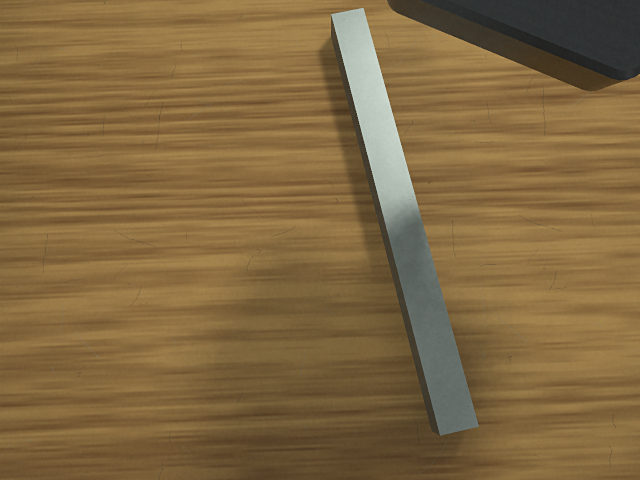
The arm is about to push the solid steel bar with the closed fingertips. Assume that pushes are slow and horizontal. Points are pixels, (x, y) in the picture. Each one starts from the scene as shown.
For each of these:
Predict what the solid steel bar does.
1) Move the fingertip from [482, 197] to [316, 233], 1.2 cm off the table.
It slides, and turns clockwise by about 30° (seen from above).
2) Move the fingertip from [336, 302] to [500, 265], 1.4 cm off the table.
It slides, and turns counterclockwise by about 30° (seen from above).
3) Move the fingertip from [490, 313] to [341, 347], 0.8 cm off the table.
It slides, and turns clockwise by about 30° (seen from above).
